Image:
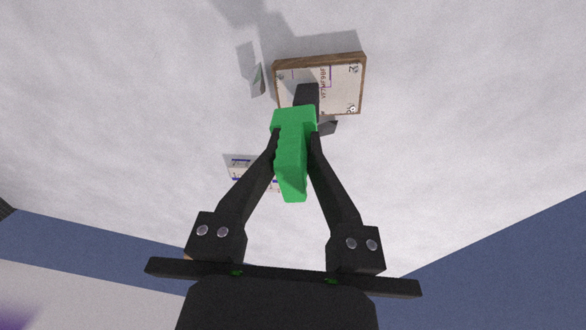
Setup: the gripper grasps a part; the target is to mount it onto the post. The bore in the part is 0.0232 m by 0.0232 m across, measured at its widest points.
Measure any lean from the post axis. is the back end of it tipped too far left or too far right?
right
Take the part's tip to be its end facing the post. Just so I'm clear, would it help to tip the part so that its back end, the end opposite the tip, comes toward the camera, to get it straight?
Yes
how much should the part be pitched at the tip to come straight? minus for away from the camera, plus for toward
-2°
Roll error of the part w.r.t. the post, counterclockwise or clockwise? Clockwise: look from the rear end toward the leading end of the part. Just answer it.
counterclockwise
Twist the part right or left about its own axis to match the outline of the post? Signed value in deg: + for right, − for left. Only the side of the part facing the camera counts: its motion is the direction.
+3
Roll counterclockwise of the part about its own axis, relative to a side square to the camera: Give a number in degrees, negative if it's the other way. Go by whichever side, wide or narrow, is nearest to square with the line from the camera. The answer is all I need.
+14
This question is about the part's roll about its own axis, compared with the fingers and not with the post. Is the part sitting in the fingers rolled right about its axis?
no
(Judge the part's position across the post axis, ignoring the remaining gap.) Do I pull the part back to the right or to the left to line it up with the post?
right
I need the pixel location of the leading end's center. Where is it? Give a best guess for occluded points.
(296, 124)
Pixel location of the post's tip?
(305, 113)
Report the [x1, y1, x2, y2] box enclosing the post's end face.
[294, 103, 316, 123]
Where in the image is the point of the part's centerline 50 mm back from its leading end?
(292, 170)
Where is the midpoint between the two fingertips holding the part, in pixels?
(295, 142)
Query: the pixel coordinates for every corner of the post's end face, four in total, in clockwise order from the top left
(294, 104), (315, 103), (316, 122), (296, 123)
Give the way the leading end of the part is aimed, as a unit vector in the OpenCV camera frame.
[0.06, -0.69, 0.72]
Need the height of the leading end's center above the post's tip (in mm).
19 mm
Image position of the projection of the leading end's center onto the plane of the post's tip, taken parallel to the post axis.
(299, 112)
